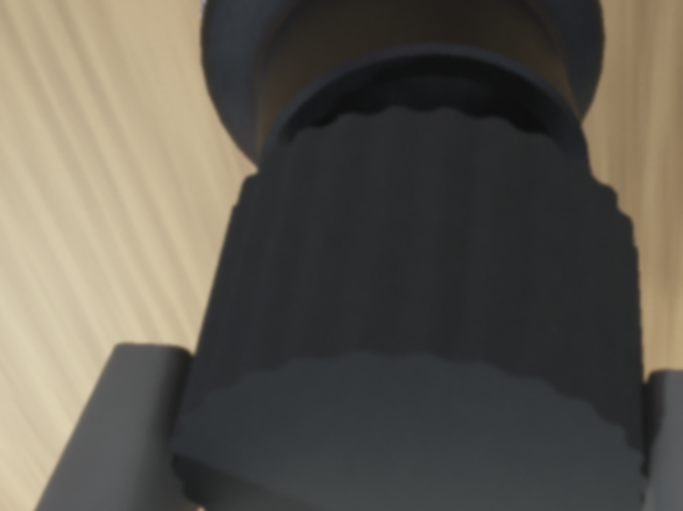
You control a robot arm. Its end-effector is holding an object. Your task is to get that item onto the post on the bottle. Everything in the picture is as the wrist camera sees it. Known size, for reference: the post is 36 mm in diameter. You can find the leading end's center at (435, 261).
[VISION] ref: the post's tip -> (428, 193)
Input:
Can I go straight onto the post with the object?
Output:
Not yet. Swing the object's back end 11° right and 6° to the near side, pivoting on its leading end. Then guide it straight on.
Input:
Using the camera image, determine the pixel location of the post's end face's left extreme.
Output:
(267, 215)
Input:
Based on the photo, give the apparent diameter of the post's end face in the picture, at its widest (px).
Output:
322 px
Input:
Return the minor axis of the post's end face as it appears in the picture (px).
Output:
252 px
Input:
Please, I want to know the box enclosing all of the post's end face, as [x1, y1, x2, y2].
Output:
[263, 54, 585, 307]
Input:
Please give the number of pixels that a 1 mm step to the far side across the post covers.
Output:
7.2
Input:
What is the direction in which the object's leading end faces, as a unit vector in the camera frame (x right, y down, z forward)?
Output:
[0.02, -0.80, 0.61]
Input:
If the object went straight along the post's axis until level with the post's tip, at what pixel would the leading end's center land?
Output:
(425, 193)
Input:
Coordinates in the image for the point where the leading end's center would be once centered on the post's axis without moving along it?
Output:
(438, 261)
